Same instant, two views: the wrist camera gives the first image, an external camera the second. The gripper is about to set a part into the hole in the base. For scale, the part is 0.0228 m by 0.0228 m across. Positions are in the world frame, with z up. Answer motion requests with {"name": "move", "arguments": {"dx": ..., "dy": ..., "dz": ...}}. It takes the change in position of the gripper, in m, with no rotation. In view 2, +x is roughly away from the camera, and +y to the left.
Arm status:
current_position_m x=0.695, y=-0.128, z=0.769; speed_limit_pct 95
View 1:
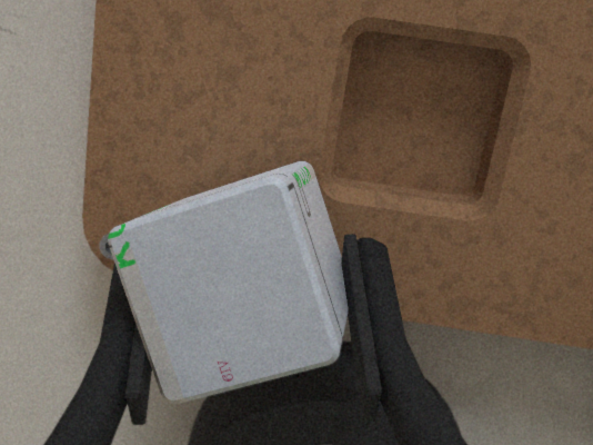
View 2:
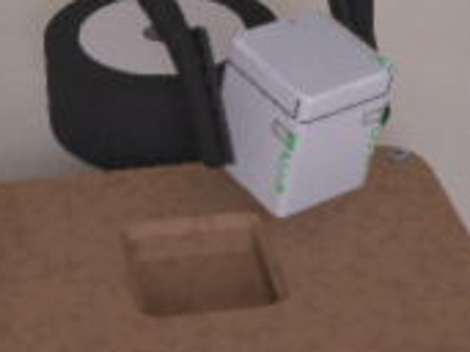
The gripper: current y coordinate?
-0.128 m
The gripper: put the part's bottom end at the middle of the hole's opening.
{"name": "move", "arguments": {"dx": -0.024, "dy": 0.019, "dz": -0.003}}
